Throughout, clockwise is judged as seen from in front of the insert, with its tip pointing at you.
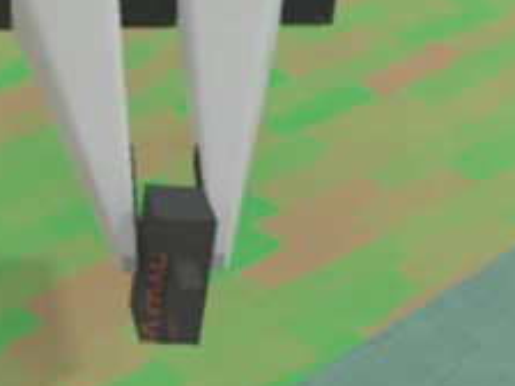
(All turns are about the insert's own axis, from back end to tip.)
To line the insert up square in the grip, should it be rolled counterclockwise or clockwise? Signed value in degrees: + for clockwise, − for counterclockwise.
-7
